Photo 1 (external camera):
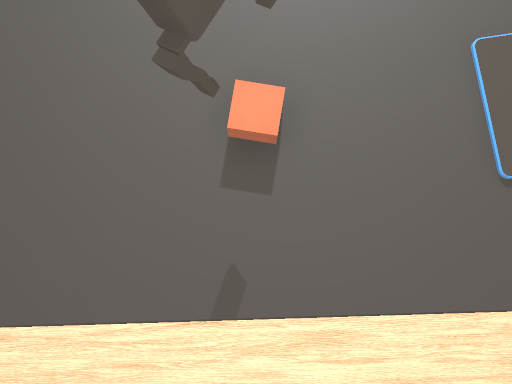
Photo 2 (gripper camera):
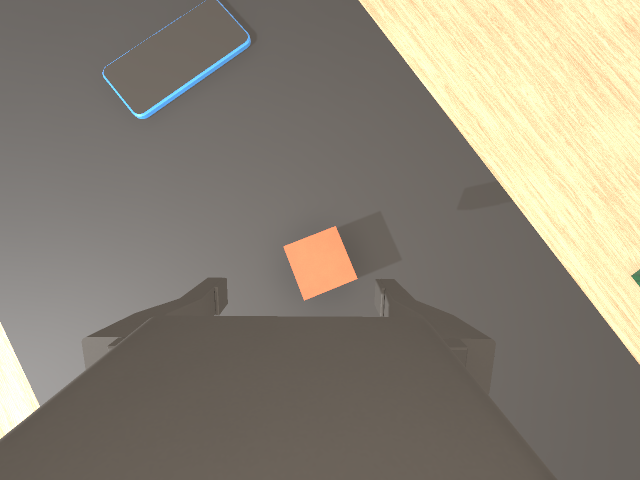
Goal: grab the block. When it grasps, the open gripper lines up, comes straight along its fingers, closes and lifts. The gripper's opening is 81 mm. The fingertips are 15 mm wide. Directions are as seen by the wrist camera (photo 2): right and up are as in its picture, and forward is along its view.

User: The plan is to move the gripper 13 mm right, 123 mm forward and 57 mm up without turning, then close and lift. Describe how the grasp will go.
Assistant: The fingers miss it, and close on air.

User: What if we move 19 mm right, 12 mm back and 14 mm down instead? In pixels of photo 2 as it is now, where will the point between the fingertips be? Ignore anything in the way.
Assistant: (337, 322)

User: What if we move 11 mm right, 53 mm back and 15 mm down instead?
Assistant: (323, 357)

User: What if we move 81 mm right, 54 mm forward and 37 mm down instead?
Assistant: (416, 329)

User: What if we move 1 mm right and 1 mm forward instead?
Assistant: (304, 290)
